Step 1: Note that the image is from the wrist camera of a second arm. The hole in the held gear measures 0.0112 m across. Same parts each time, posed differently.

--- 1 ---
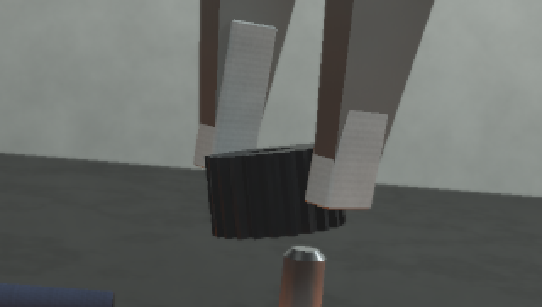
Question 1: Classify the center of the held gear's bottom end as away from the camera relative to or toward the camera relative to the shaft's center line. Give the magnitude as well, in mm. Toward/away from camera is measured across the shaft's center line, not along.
toward, 5.0 mm
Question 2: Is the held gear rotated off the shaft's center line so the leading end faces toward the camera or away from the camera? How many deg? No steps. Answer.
toward, 2 degrees
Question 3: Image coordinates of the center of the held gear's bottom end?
(278, 228)
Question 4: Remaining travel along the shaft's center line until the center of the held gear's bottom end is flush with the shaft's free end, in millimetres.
5.4 mm

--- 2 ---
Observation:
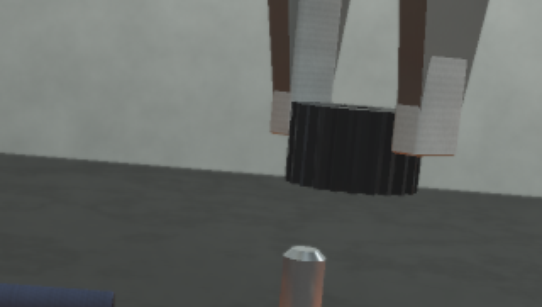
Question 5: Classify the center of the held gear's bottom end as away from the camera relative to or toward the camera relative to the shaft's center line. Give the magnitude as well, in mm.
away, 1.7 mm
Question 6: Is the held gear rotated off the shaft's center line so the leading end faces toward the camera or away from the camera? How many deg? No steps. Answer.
0 degrees
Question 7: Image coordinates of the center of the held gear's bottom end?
(350, 185)
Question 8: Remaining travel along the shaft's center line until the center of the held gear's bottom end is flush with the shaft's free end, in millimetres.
16.8 mm

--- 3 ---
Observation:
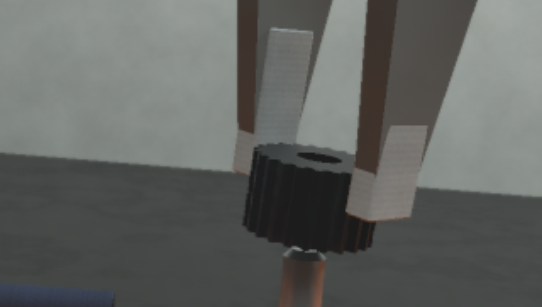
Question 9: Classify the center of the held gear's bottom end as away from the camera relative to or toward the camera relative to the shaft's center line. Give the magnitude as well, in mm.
away, 0.3 mm
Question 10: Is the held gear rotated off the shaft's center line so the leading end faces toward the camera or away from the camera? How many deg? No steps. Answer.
away, 5 degrees
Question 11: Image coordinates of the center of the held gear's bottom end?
(306, 232)
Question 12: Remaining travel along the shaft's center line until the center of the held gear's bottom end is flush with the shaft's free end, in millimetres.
4.1 mm

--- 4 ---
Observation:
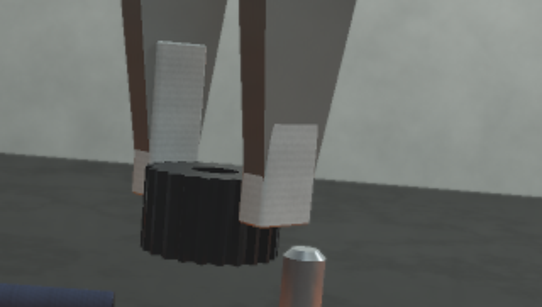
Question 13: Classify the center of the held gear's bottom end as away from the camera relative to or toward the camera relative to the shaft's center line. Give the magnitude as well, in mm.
toward, 13.5 mm
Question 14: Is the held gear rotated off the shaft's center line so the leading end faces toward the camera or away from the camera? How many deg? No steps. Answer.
0 degrees
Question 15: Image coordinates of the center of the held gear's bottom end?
(208, 250)
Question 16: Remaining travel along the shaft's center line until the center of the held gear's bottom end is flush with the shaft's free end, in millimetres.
0.2 mm

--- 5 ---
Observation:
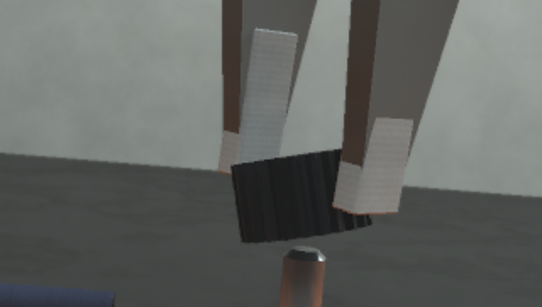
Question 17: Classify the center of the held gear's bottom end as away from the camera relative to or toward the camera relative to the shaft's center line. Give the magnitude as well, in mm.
toward, 1.7 mm
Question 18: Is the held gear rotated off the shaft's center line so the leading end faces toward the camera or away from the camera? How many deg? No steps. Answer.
toward, 6 degrees
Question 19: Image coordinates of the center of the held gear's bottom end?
(306, 233)
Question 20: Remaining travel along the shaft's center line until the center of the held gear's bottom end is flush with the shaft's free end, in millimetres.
4.3 mm

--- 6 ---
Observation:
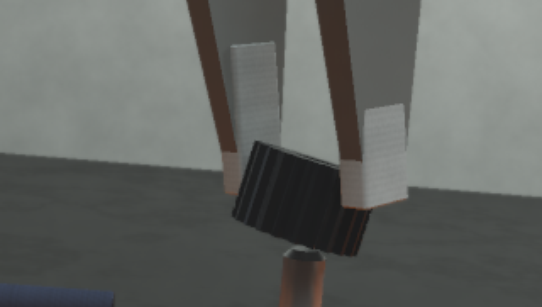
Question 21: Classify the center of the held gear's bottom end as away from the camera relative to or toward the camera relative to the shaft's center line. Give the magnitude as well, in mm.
toward, 2.6 mm
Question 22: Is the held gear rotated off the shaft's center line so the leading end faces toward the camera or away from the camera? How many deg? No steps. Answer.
toward, 3 degrees
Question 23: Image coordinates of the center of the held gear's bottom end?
(293, 234)
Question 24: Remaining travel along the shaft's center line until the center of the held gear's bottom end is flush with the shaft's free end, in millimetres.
3.8 mm

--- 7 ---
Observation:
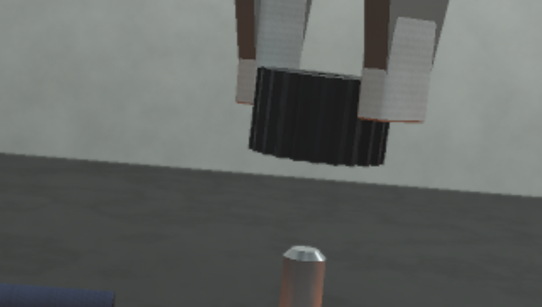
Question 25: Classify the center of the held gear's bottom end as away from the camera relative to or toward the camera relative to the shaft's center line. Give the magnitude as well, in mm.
toward, 6.2 mm
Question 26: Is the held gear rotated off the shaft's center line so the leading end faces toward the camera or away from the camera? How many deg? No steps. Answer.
away, 2 degrees
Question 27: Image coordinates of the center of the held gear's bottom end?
(315, 154)
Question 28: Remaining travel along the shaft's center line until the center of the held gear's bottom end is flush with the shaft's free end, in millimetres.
24.3 mm

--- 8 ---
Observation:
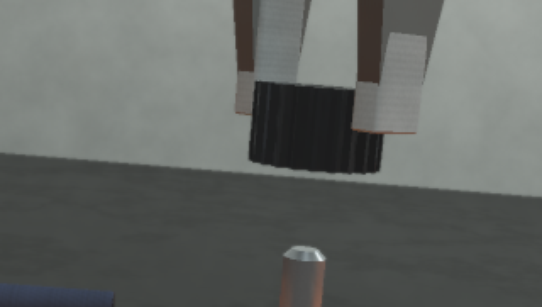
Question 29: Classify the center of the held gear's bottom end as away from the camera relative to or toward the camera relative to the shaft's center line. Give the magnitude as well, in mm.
0.0 mm
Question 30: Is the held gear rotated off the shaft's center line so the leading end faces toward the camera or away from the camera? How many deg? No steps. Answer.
0 degrees
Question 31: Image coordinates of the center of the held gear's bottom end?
(313, 164)
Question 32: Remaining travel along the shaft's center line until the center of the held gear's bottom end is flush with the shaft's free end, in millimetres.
21.2 mm
